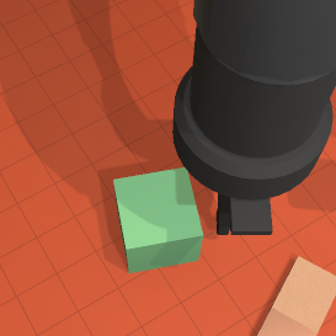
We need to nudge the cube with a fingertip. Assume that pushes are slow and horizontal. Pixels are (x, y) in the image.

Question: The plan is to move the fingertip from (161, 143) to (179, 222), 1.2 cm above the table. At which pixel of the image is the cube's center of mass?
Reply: (157, 221)

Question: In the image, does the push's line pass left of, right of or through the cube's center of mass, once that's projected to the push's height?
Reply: Right of it

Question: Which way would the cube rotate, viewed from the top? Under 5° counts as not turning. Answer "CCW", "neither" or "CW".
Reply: CW
